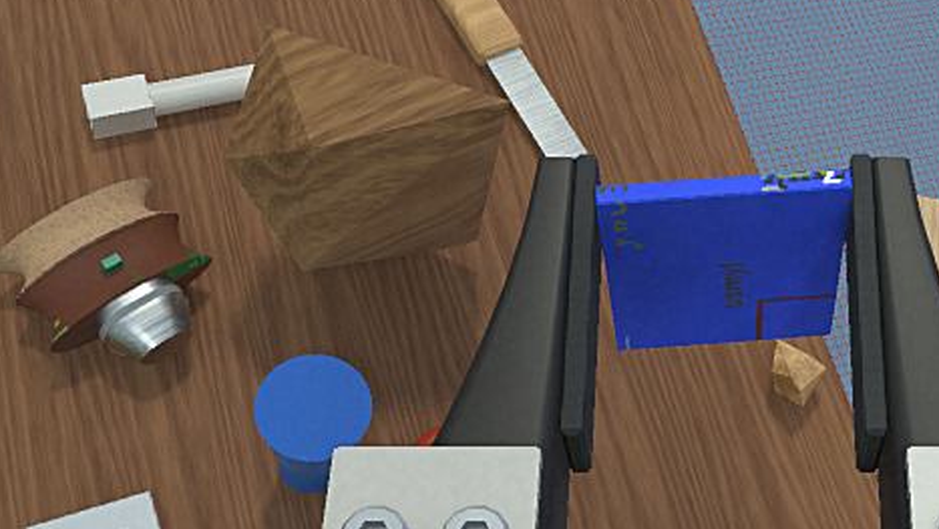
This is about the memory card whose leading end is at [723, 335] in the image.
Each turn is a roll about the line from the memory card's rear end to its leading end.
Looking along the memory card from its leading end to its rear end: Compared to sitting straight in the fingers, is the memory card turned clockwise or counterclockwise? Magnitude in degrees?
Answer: Clockwise, 4.7°
